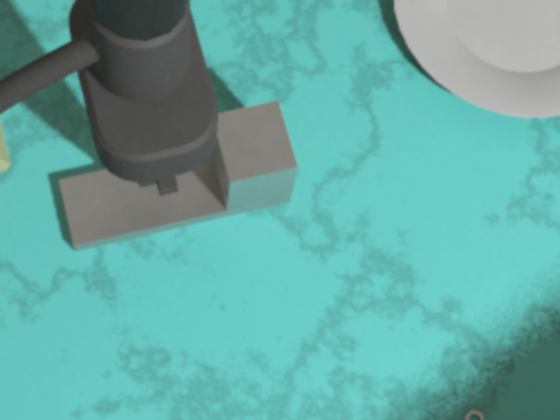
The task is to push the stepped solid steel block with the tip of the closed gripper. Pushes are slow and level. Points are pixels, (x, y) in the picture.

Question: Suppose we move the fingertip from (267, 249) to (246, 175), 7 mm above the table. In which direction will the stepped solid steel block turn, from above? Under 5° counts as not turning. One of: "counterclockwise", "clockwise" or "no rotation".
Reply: counterclockwise
